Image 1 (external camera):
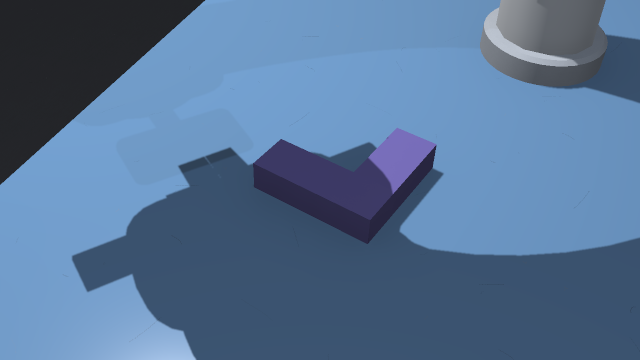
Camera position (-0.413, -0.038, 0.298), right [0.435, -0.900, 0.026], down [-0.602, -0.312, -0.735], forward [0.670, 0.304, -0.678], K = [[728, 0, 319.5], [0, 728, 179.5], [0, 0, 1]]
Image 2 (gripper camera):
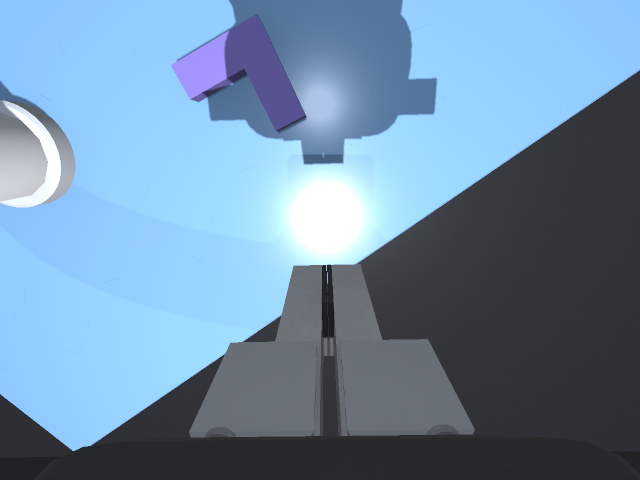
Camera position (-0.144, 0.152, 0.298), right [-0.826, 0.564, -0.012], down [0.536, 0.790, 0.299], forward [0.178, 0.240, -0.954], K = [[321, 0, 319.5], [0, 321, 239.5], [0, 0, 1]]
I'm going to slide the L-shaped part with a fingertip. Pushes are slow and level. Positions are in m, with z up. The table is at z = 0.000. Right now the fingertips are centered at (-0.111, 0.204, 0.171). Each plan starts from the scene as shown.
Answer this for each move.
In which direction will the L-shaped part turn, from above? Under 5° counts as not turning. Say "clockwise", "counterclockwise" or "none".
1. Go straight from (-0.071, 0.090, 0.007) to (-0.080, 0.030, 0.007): clockwise
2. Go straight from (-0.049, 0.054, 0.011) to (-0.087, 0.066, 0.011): none
